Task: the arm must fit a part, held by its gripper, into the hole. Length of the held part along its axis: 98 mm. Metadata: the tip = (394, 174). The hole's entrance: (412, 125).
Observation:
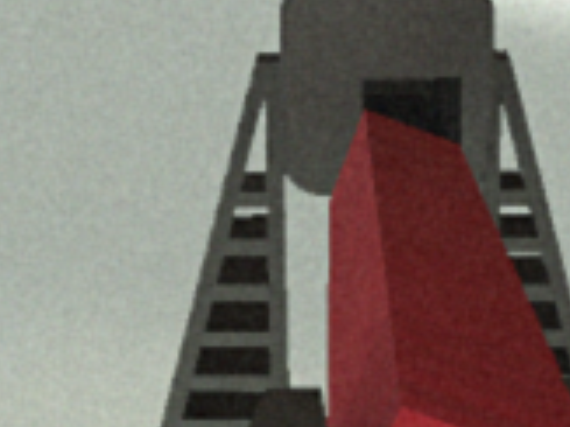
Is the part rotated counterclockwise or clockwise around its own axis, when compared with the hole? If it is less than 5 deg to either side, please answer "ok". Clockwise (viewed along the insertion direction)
clockwise
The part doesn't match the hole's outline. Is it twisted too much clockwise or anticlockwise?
clockwise
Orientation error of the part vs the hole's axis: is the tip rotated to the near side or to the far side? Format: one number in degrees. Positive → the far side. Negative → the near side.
+5
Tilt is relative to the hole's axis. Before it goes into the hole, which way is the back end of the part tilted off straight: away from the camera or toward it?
The back end is tilted 5° toward the camera.
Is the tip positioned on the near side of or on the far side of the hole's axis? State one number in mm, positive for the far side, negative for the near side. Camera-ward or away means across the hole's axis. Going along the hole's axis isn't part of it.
+2.5
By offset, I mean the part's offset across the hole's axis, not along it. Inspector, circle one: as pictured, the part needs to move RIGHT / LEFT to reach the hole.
Right
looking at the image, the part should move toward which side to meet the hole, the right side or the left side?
the right side
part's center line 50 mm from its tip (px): (417, 294)
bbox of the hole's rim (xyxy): [362, 77, 462, 172]
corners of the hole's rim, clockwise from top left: (362, 78), (462, 77), (460, 172), (362, 172)
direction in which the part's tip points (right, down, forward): [0.07, -0.14, 0.99]
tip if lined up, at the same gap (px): (419, 151)
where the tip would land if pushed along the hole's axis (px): (388, 147)
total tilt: 5 deg
